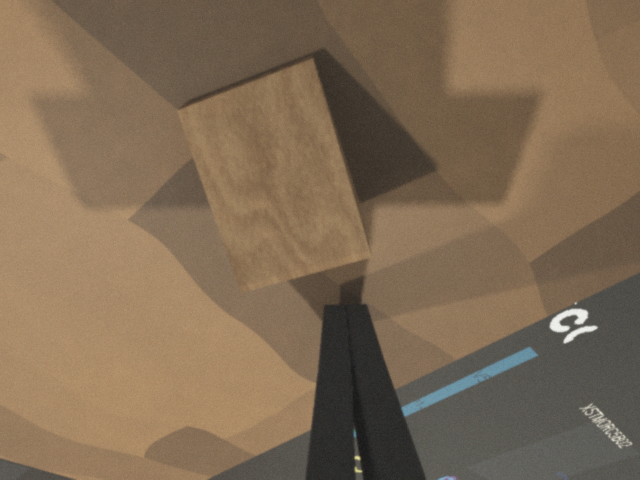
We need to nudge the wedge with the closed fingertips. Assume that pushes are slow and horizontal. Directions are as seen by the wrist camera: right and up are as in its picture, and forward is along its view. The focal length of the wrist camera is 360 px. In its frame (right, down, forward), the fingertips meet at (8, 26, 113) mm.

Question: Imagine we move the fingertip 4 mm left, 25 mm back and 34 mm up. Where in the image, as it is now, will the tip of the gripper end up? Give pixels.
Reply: (333, 210)

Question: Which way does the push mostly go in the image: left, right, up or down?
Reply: up

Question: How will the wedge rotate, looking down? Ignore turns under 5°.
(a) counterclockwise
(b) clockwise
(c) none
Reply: a
